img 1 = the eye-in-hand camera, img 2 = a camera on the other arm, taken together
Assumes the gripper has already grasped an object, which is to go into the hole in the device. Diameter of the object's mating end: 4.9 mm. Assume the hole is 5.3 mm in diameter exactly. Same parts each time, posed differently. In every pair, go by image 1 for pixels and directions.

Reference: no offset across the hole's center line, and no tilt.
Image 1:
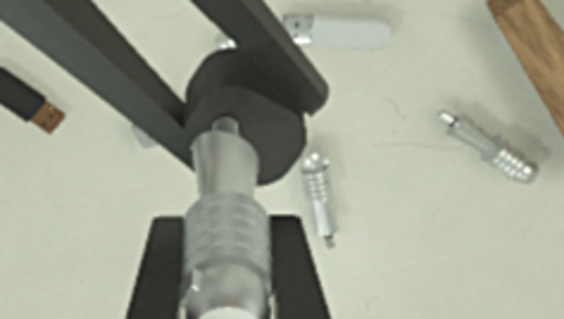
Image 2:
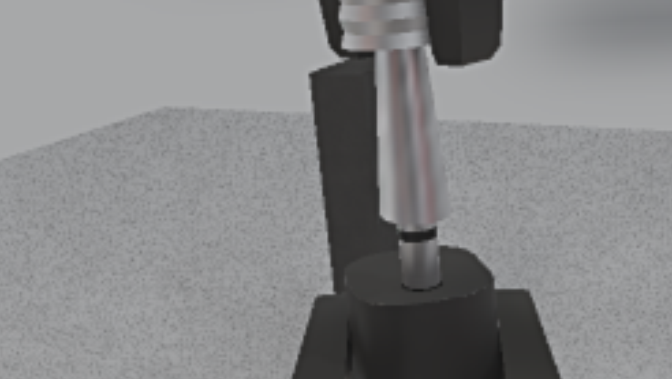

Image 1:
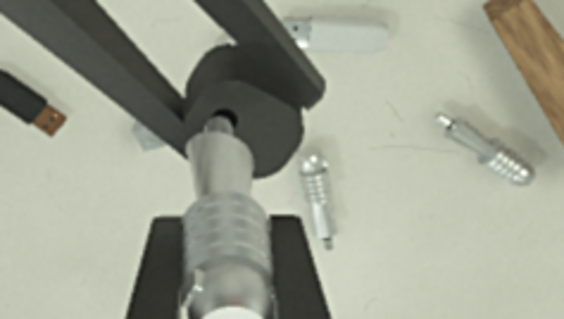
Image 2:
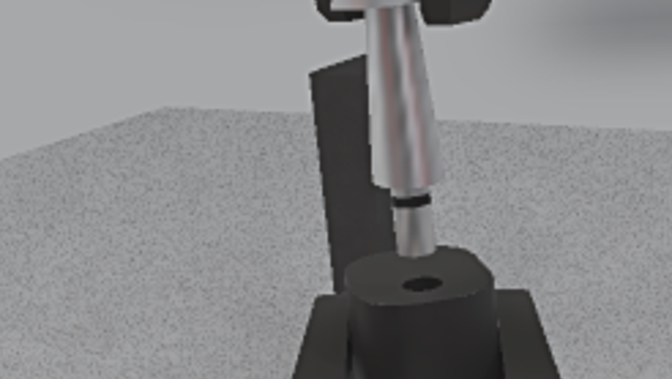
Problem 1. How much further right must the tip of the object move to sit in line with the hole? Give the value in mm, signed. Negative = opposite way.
+1
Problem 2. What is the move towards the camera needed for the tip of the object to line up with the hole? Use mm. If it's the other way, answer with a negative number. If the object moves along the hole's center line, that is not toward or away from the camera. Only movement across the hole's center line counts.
-1
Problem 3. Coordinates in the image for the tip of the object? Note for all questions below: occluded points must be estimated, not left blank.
(218, 127)

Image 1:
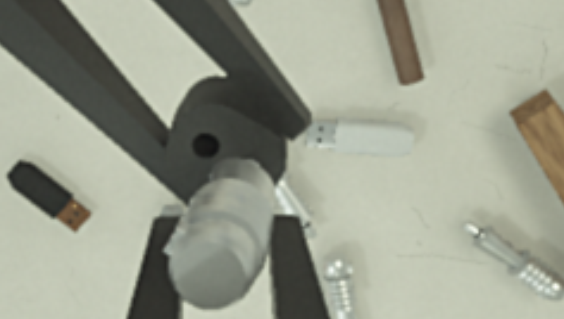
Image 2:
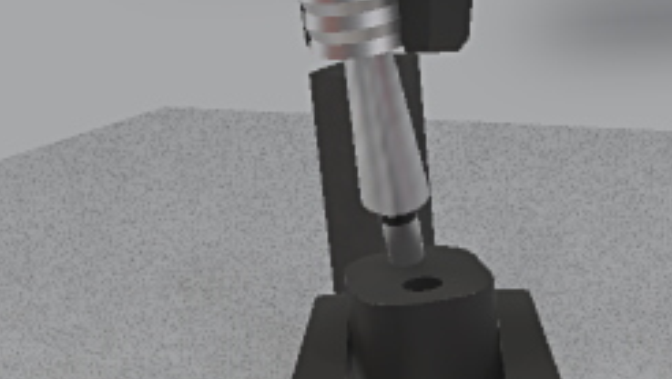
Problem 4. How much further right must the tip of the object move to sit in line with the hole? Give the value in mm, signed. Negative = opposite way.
-9
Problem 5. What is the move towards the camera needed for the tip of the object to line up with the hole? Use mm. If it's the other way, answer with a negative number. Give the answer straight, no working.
+4
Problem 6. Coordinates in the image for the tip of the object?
(248, 172)

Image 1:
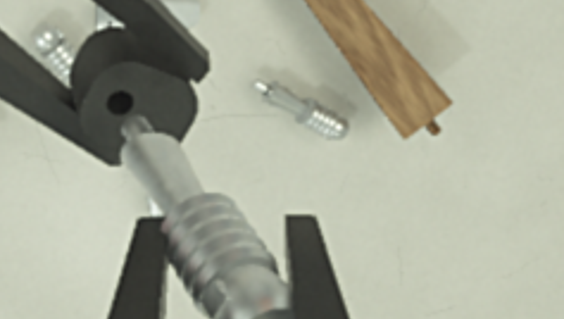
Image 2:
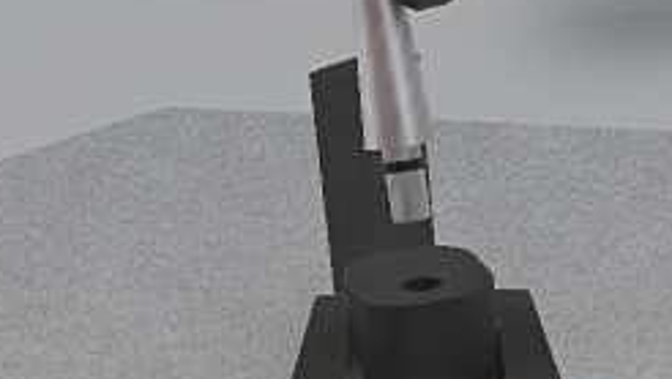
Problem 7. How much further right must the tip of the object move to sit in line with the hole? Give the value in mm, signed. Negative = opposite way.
-1
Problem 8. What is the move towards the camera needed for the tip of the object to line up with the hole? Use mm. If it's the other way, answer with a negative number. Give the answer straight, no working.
+1
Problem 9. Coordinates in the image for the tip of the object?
(134, 126)
